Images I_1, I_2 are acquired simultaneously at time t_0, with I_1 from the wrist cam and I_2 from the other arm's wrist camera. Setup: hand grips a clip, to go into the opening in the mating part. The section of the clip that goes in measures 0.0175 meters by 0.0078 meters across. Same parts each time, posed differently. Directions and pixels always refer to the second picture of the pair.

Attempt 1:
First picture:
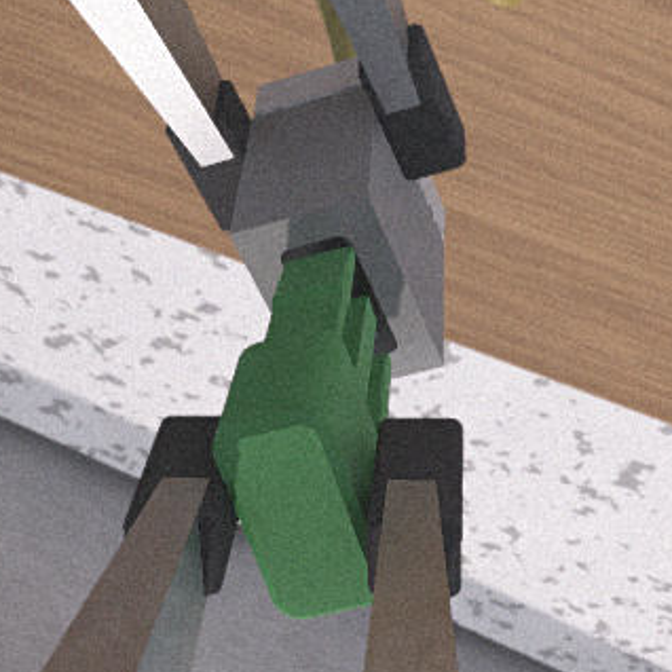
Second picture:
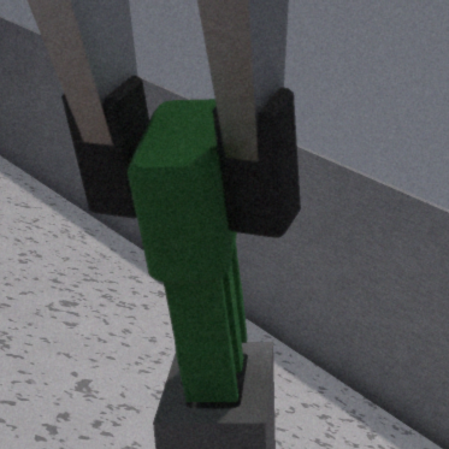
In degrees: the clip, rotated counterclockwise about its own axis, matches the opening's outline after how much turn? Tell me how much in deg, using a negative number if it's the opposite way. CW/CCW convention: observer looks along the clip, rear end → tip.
2.4
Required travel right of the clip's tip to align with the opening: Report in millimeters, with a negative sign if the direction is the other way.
-0.1
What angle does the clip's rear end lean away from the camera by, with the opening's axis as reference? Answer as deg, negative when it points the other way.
-11.6
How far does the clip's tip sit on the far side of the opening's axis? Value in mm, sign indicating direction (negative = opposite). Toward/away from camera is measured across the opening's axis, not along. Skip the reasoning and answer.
0.1
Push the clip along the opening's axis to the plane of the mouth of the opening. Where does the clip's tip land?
[218, 378]

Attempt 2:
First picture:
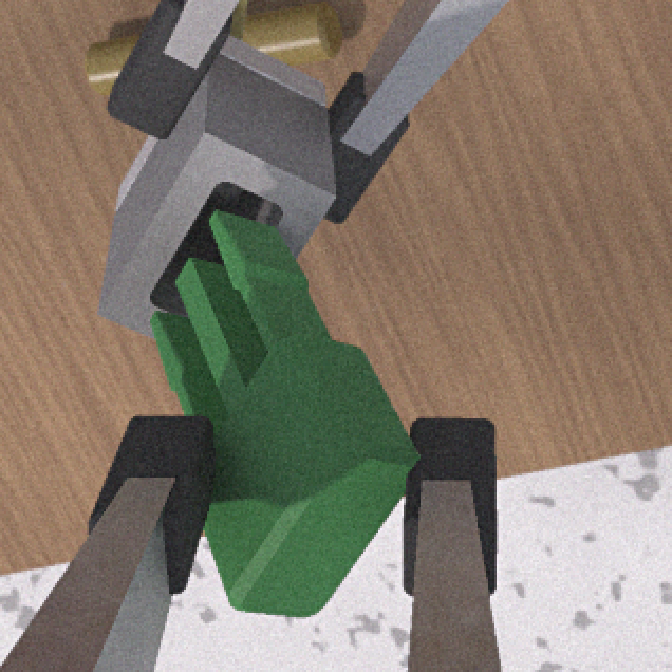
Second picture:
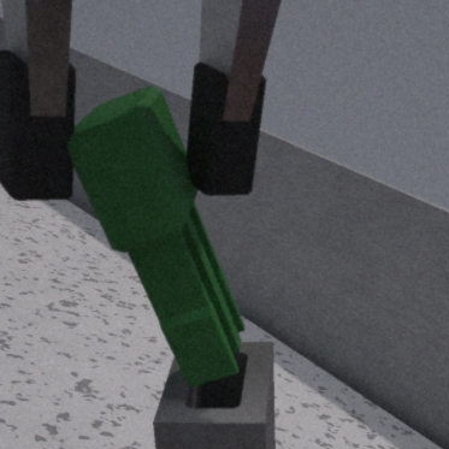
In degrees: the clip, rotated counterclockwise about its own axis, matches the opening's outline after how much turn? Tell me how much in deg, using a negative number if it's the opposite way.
-0.2
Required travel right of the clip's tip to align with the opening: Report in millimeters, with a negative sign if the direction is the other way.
-0.2
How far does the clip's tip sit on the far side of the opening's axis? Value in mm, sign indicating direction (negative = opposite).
0.1
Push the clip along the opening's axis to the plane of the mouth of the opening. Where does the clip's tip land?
[219, 378]
